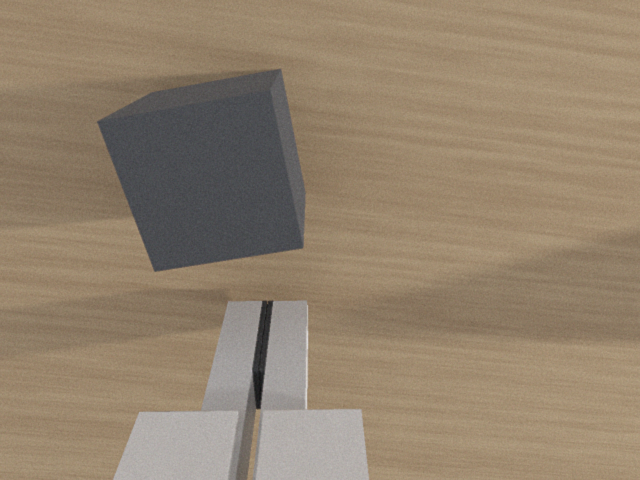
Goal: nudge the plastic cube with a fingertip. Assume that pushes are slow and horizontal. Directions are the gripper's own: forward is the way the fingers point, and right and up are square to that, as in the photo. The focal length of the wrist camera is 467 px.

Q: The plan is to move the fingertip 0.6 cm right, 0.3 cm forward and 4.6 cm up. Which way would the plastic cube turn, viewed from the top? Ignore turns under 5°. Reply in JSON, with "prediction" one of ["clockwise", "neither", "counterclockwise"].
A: {"prediction": "counterclockwise"}

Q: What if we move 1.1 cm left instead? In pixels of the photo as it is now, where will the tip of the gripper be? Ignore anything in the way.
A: (229, 320)
